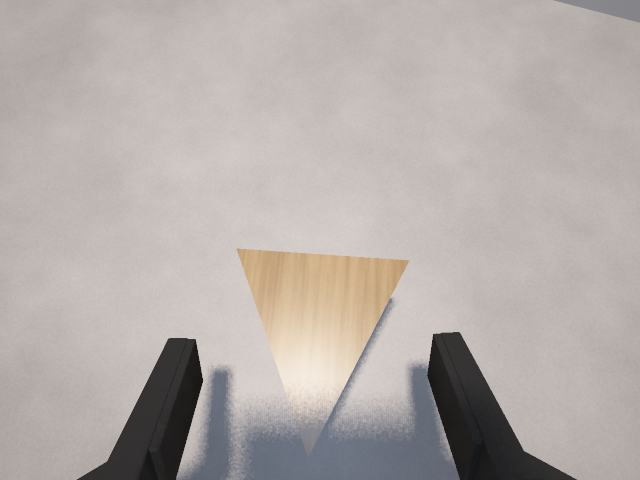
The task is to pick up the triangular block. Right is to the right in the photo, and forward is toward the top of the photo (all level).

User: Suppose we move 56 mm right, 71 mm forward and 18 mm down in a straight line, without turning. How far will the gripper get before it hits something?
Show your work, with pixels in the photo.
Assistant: Path of the gripper's tip: (315, 357) to (469, 166)
Height above the table: 43 mm to 25 mm
After 22 mm, a finger hits the triangular block at (253, 292).
Answer: About 22 mm
